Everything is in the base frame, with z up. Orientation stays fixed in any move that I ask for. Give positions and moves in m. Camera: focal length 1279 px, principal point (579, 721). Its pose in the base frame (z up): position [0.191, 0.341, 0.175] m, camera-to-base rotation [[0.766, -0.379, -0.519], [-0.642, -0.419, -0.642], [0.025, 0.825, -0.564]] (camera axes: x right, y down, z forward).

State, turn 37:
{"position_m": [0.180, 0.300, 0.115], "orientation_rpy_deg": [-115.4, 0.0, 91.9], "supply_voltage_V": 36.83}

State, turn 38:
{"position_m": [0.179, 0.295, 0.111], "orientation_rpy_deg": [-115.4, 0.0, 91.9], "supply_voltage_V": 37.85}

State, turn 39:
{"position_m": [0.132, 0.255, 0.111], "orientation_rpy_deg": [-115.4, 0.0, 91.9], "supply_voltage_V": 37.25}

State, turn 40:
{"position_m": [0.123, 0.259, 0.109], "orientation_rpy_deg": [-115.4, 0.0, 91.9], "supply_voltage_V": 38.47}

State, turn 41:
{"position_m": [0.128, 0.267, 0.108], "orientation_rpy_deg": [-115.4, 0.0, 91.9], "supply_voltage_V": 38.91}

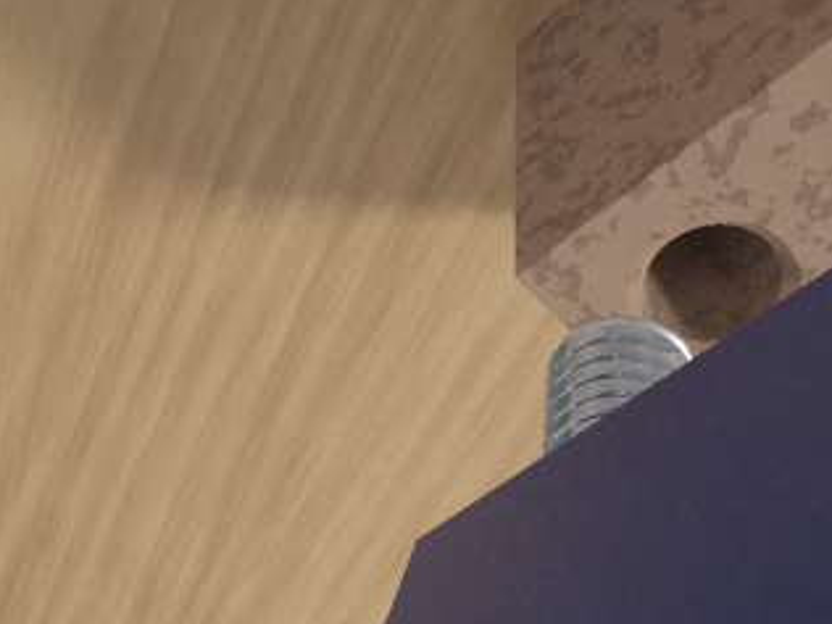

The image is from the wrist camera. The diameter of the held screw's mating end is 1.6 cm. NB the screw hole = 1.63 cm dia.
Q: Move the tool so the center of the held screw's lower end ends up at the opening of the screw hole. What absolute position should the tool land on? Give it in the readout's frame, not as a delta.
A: [0.134, 0.256, 0.090]
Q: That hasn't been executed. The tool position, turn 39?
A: [0.132, 0.255, 0.111]
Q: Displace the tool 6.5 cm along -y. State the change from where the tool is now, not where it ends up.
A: [0.000, -0.065, 0.000]
